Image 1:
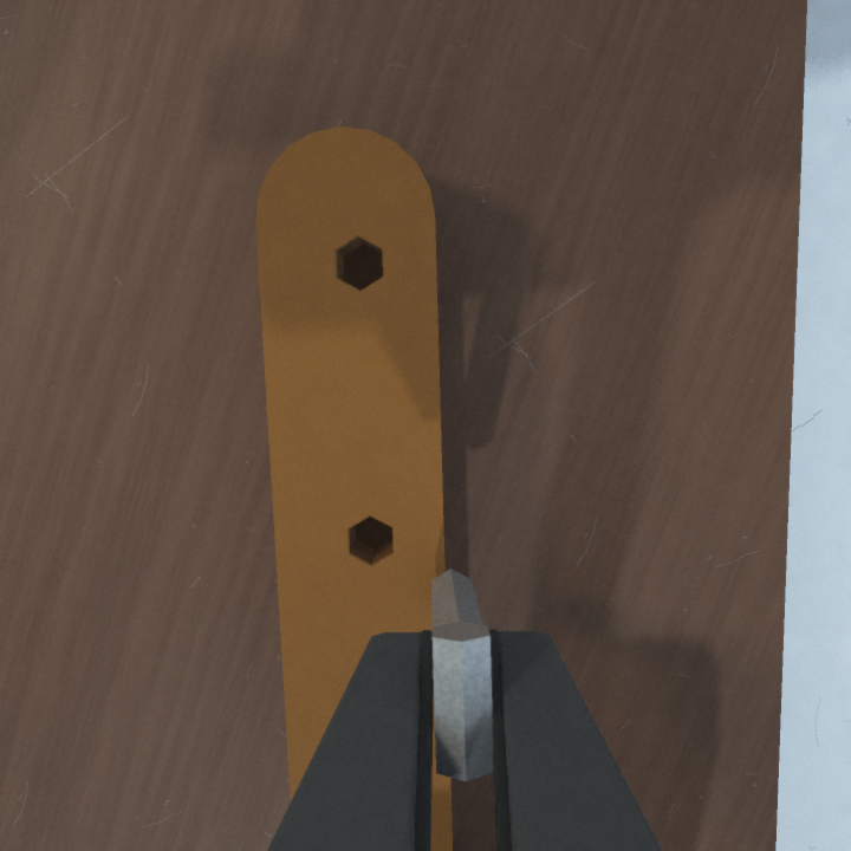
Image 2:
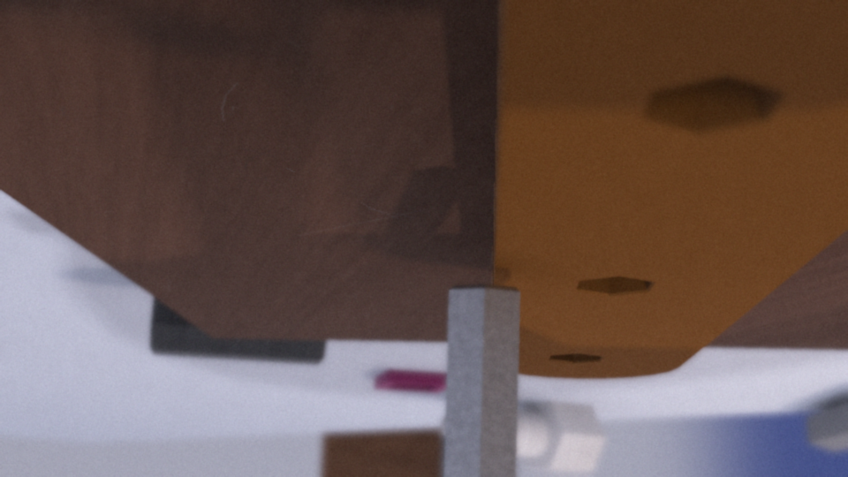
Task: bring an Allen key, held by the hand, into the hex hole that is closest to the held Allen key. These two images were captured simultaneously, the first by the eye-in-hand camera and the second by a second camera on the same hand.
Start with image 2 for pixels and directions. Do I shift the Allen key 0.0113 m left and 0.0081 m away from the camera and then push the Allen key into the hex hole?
Not yet. That move goes the wrong way. Swing the Allen key's tail end 6° toward the camera, pivoting on its tip. Move the Allen key 0.0113 m right and 0.0081 m away from the camera. Then push it straight in.
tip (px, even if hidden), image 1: (451, 590)
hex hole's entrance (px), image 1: (371, 540)
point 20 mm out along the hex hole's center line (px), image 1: (356, 589)
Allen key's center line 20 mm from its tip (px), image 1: (457, 633)
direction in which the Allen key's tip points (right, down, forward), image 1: [0.00, -0.01, 1.00]
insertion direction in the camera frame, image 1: [0.01, -0.13, 0.99]
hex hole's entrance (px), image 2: (614, 286)
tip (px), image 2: (484, 288)
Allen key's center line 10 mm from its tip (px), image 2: (481, 407)
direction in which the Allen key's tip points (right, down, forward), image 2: [0.04, -0.99, 0.16]
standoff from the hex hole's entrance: 0.0020 m
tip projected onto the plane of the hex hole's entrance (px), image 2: (485, 264)
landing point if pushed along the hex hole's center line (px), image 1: (451, 585)
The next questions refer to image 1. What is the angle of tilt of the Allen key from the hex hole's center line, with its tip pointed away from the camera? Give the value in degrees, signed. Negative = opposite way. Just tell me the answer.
7
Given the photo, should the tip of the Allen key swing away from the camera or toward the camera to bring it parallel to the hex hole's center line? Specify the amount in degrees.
7° toward
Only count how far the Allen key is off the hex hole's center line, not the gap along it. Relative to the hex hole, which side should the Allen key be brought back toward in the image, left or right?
Left
